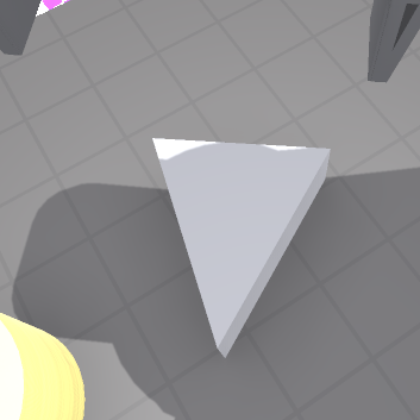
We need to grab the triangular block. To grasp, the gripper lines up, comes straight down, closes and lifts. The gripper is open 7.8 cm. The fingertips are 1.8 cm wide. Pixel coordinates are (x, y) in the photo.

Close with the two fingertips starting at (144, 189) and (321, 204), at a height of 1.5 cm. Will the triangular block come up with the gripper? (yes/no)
yes
